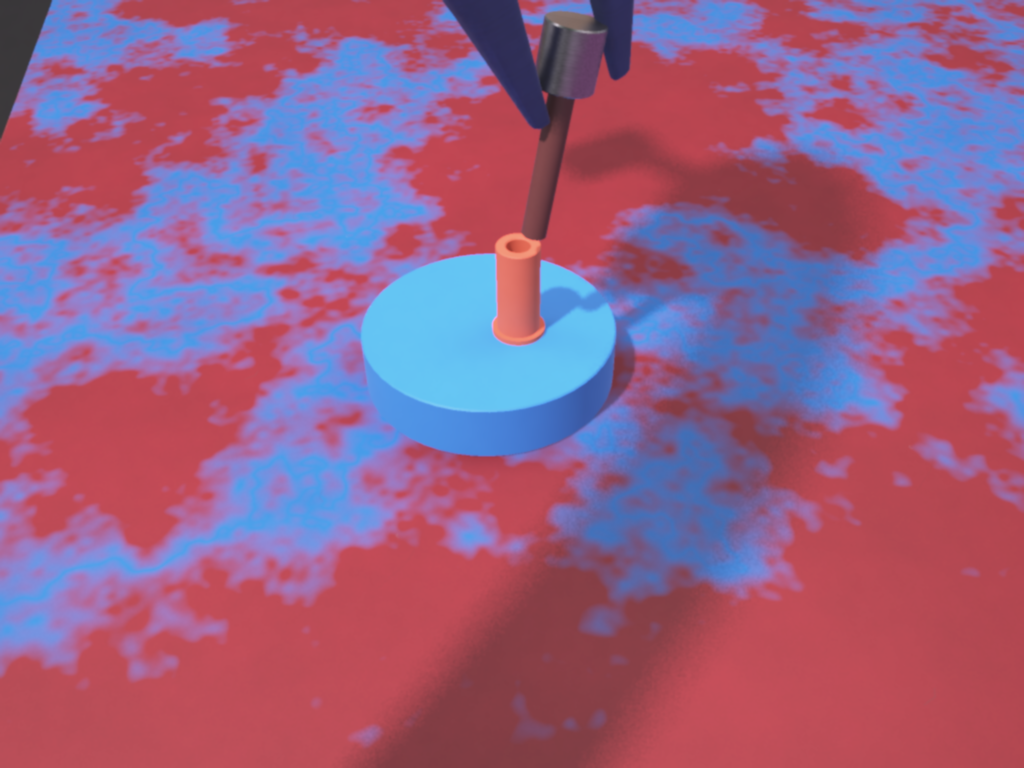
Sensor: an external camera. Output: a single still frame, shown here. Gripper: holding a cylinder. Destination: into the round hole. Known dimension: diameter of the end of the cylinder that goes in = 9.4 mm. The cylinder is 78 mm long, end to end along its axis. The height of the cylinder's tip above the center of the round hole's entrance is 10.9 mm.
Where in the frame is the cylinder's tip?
(533, 235)

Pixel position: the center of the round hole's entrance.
(518, 245)

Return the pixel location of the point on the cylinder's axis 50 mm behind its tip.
(559, 104)

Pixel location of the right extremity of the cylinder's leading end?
(544, 237)

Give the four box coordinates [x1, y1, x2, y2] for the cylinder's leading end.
[522, 230, 544, 240]

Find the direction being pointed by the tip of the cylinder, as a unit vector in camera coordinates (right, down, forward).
[-0.17, 0.80, 0.58]

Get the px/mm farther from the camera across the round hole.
1.4

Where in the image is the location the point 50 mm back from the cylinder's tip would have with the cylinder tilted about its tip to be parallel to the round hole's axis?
(534, 107)

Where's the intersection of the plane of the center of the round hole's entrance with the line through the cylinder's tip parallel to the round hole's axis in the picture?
(533, 260)

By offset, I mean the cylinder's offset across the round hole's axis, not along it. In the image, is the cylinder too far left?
No

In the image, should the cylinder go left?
Yes

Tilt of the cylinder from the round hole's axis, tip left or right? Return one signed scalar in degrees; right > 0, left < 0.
-10.0

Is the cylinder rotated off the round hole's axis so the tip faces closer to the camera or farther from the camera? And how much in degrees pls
Closer, 5.6°

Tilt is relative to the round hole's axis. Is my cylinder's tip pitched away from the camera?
No.

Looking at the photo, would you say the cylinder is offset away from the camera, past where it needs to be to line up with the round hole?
No
